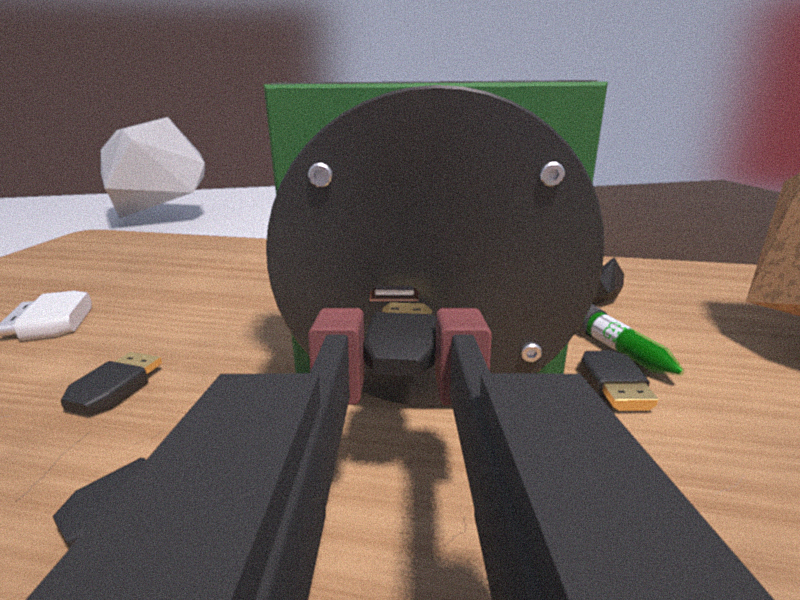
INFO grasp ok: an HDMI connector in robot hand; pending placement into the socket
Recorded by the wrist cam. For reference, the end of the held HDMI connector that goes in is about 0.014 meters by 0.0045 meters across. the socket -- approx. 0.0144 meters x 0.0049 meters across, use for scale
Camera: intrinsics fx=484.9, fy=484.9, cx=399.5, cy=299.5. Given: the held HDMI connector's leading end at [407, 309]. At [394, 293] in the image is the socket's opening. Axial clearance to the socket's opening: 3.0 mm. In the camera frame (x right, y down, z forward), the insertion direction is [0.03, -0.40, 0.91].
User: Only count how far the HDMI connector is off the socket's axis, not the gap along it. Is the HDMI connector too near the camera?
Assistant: No

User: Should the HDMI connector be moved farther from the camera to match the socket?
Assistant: No

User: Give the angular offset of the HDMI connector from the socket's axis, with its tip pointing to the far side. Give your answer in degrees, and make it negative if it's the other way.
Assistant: 0

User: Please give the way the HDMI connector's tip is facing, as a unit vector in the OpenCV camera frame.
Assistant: [0.09, -0.41, 0.91]

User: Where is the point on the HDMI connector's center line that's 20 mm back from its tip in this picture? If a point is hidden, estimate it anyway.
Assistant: [400, 343]

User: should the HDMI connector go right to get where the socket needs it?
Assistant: no

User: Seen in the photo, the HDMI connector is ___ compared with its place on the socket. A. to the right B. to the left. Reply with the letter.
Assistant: A

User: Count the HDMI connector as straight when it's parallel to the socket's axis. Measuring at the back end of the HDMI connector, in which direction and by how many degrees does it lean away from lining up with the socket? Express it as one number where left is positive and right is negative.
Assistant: +4°

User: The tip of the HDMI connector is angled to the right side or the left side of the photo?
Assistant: It is angled to the right side.

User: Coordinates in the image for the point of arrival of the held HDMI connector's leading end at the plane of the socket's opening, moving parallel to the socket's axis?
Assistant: [407, 305]
